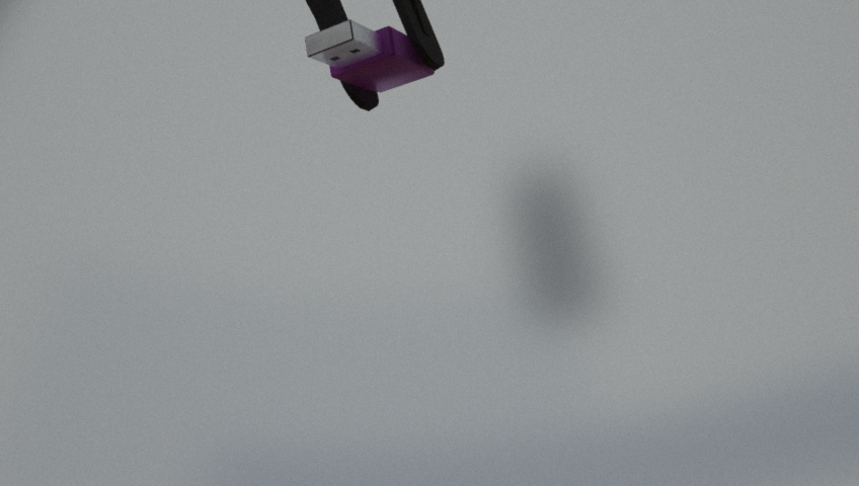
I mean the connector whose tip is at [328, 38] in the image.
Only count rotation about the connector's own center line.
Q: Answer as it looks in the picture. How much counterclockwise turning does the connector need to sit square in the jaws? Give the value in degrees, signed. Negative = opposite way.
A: 13

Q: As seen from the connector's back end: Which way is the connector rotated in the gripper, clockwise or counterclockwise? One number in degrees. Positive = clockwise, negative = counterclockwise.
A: -13

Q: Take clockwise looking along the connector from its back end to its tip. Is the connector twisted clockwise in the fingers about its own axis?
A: no
